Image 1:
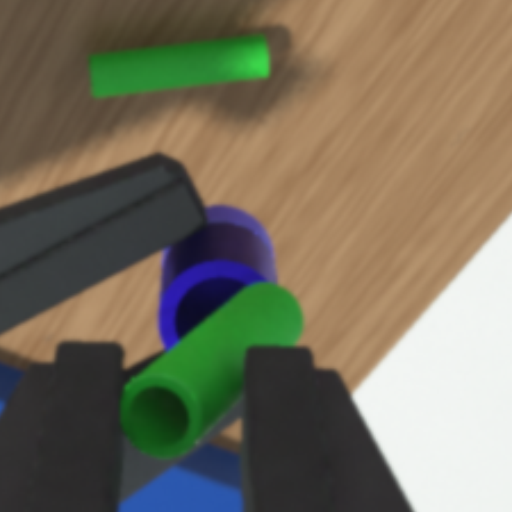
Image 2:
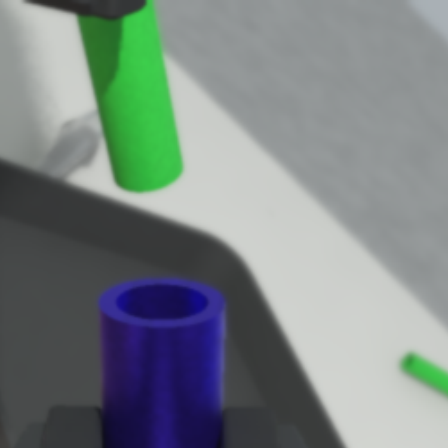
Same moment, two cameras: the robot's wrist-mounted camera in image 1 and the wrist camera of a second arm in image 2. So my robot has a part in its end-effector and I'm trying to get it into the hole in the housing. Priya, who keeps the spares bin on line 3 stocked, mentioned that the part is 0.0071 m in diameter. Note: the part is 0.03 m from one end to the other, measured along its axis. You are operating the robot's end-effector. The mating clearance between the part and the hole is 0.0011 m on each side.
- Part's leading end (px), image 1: (267, 319)
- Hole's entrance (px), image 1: (220, 321)
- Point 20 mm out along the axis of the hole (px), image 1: (223, 387)
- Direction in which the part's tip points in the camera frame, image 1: [0.33, -0.33, 0.89]
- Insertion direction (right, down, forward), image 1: [0.01, -0.37, 0.93]
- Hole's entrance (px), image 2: (162, 301)
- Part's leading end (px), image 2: (148, 171)
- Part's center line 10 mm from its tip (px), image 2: (129, 80)
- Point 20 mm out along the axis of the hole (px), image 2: (162, 96)
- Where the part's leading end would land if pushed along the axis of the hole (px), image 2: (148, 281)
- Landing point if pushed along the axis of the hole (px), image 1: (263, 285)
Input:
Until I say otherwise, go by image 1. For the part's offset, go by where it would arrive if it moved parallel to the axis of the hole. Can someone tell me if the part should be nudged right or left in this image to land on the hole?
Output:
It should be nudged left.
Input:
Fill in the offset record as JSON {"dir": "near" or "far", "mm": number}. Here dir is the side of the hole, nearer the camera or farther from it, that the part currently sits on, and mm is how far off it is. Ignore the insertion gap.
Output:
{"dir": "near", "mm": 3.4}
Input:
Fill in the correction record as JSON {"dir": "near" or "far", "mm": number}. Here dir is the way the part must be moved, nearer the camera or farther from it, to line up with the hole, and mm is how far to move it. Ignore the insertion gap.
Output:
{"dir": "far", "mm": 3.4}
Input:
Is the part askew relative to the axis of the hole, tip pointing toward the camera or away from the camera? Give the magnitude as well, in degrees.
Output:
3° away
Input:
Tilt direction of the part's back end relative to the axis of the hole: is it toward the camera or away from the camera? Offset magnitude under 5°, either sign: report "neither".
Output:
neither
